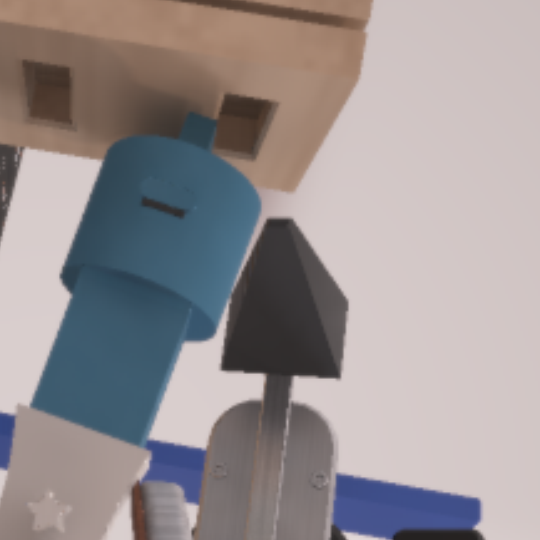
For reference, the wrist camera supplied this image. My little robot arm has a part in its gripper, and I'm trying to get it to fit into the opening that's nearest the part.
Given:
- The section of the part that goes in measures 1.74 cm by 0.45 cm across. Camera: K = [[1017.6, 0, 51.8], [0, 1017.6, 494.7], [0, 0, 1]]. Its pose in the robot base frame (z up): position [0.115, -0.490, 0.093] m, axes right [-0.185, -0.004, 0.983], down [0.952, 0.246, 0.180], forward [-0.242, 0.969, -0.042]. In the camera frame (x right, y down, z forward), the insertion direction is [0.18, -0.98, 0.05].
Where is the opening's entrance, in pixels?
(238, 129)
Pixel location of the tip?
(200, 139)
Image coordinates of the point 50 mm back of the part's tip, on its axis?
(85, 443)
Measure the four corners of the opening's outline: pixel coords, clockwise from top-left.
(225, 95), (274, 103), (250, 158), (207, 151)
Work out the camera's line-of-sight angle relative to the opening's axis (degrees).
66 degrees
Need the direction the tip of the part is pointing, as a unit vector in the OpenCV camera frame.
[0.35, -0.94, 0.03]
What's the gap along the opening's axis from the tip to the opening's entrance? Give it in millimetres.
0.9 mm
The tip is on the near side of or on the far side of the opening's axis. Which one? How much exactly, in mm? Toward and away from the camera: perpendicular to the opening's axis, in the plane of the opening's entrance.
far side, 3.4 mm
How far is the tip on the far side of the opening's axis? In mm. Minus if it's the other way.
3.4
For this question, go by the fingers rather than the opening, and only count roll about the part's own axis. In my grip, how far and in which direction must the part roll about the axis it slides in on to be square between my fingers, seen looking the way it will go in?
5° clockwise
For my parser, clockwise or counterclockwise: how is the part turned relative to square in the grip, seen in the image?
counterclockwise
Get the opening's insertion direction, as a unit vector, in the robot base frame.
[-0.98, -0.19, 0.00]
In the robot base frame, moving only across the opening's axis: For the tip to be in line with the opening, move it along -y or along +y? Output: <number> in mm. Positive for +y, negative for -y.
-3.7
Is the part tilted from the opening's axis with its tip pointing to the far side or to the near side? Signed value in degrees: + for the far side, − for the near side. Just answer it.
0
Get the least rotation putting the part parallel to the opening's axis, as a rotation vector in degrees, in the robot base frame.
[2, -10, -1]
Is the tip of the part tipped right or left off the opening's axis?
right
